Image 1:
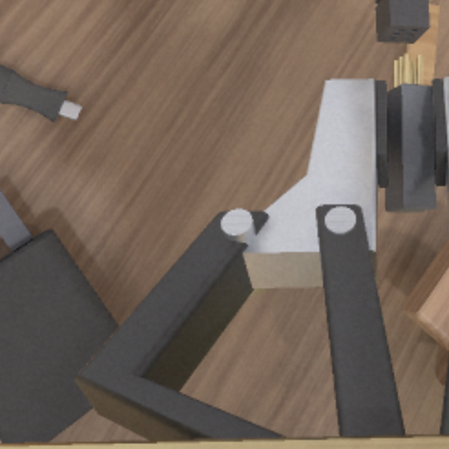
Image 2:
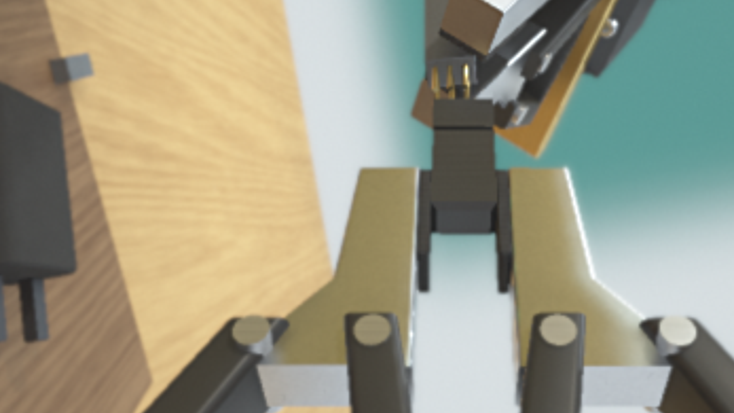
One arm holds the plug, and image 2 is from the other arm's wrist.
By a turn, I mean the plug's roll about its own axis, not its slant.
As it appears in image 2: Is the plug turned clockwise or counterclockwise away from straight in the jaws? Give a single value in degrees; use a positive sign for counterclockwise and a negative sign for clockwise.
23
